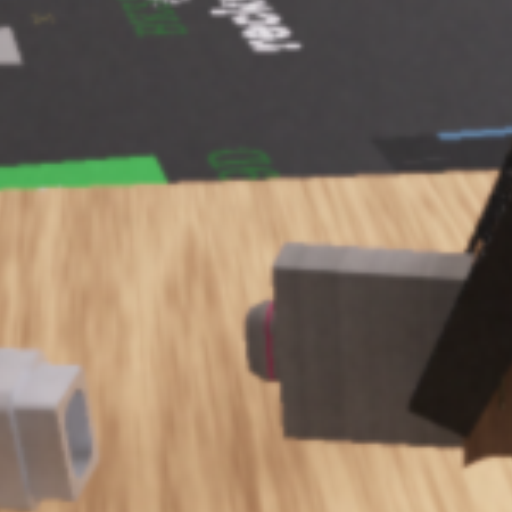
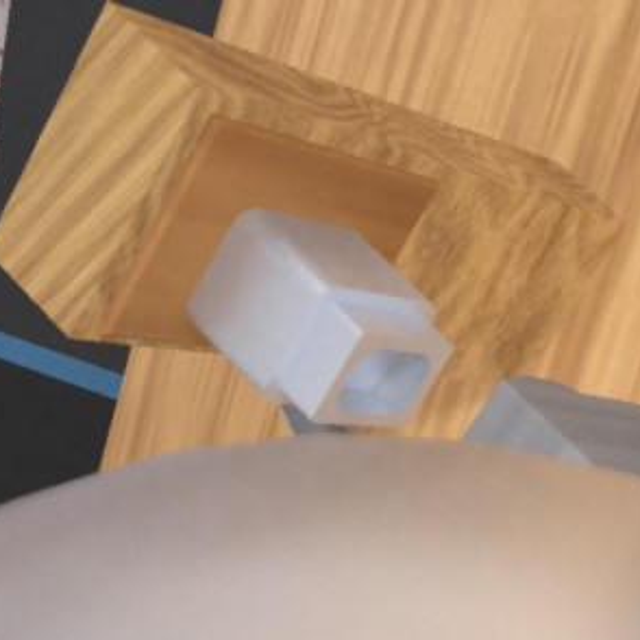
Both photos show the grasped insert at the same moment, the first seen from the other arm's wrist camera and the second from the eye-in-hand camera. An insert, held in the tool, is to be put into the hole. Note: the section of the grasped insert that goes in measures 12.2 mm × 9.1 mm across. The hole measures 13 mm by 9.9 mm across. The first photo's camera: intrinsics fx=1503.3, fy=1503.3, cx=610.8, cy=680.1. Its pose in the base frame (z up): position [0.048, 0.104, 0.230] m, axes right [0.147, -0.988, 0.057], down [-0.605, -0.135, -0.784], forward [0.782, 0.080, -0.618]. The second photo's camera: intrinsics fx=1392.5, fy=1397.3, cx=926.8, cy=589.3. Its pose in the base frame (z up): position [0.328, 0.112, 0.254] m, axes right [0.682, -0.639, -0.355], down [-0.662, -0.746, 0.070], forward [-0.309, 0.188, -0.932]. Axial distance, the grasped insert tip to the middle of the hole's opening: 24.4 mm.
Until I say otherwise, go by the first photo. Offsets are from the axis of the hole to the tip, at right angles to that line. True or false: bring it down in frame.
True
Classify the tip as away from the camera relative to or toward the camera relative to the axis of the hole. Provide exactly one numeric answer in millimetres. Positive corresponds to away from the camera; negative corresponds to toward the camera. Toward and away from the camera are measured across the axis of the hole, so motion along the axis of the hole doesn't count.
8.8
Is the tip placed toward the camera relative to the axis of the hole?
No
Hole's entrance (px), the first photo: x=78, y=434
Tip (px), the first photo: x=250, y=339
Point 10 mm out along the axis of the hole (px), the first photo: x=143, y=437
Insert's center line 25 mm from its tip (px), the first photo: x=406, y=349
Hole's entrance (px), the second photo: x=385, y=382
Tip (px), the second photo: x=521, y=402
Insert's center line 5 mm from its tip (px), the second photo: x=550, y=430
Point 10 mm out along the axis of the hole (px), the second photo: x=435, y=432
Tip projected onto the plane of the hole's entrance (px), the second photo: x=386, y=273
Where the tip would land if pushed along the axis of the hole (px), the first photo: x=97, y=330
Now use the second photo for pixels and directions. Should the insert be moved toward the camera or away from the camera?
away from the camera
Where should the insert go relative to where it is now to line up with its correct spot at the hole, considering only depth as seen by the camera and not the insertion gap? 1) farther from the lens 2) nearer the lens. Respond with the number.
1
